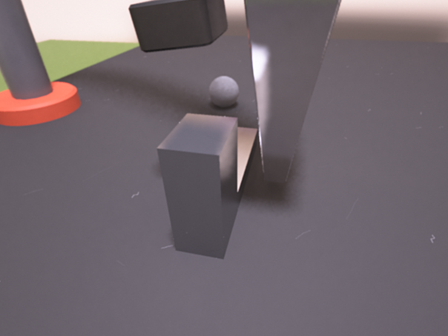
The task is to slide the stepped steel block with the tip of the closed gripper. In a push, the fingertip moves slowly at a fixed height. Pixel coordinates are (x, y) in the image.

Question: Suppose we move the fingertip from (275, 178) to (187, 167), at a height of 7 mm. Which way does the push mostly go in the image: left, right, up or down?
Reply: left

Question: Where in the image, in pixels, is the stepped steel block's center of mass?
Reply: (217, 175)

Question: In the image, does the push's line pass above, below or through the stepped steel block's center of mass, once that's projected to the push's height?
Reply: Above it

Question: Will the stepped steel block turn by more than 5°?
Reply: Yes.
